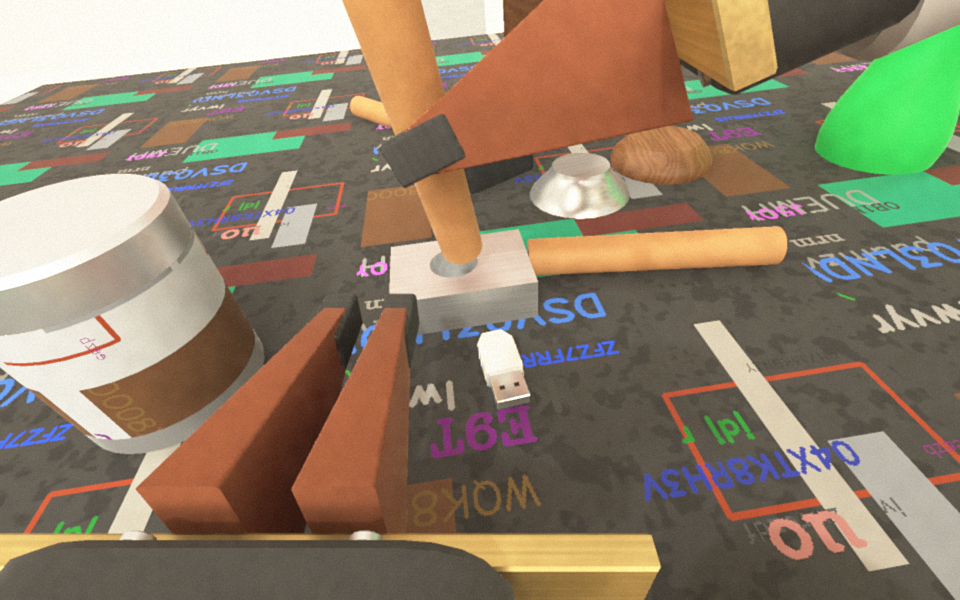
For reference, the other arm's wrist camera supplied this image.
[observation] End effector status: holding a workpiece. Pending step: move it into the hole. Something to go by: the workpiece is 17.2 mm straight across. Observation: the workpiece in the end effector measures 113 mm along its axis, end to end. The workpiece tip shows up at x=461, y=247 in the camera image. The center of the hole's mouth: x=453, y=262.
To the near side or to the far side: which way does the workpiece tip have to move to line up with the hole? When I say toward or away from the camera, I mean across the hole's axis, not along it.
far side

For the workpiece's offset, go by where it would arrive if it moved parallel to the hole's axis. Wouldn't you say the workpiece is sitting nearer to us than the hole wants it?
Yes

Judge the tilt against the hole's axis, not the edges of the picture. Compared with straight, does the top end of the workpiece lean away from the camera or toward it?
toward

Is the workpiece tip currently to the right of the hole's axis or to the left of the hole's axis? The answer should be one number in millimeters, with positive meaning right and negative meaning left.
4.4

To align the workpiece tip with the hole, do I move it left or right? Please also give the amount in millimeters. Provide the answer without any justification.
4.4 mm left

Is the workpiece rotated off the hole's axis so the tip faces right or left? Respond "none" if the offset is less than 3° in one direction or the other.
right

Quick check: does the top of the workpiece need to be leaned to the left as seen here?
No.
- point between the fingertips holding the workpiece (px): x=412, y=147
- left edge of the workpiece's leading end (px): x=441, y=251
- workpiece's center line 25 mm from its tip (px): x=448, y=205
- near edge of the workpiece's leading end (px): x=465, y=263
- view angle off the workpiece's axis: 38°
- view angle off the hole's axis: 55°
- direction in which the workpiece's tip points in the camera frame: [0.14, 0.47, 0.87]
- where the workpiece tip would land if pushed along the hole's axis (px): x=464, y=267
